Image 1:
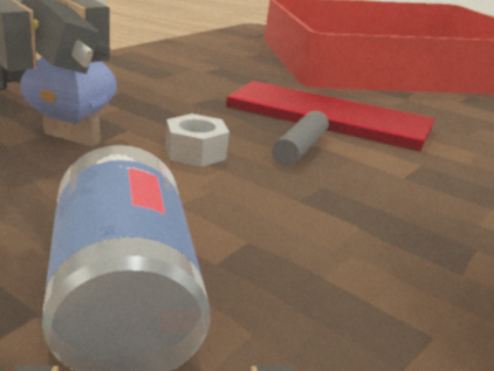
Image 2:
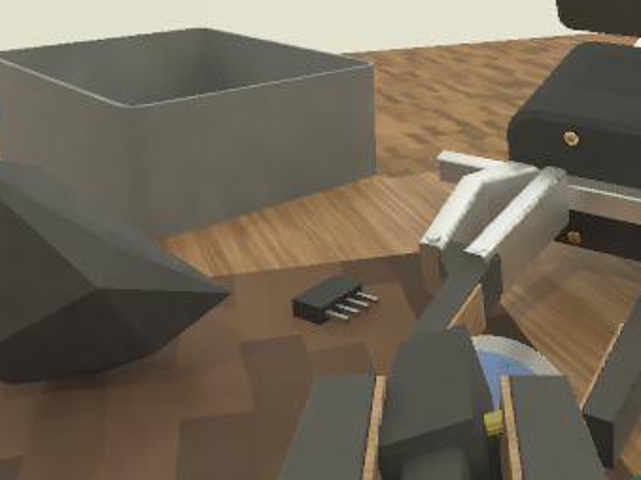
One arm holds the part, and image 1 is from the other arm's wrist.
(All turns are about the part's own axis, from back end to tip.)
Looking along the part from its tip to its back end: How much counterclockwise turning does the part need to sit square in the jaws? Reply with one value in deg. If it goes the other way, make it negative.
19
